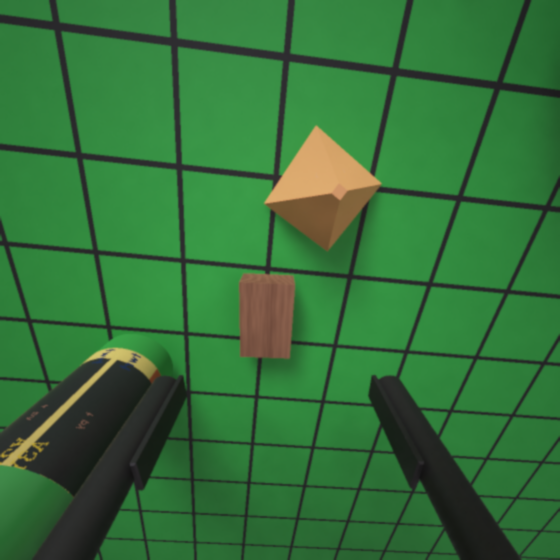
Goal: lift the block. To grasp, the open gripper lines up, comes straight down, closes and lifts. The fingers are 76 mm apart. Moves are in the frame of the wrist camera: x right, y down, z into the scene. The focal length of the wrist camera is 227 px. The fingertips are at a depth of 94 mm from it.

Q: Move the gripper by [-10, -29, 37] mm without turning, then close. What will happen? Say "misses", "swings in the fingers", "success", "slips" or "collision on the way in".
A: success

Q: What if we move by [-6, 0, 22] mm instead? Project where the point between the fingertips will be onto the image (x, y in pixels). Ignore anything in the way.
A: [266, 365]

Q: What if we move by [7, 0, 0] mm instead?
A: [294, 385]

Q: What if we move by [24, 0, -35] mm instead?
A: [367, 446]

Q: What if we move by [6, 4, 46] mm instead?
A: [288, 356]

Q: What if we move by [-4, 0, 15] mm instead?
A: [269, 370]

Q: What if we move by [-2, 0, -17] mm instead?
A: [271, 408]

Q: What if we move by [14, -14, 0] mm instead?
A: [311, 350]

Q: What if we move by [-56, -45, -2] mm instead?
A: [140, 277]
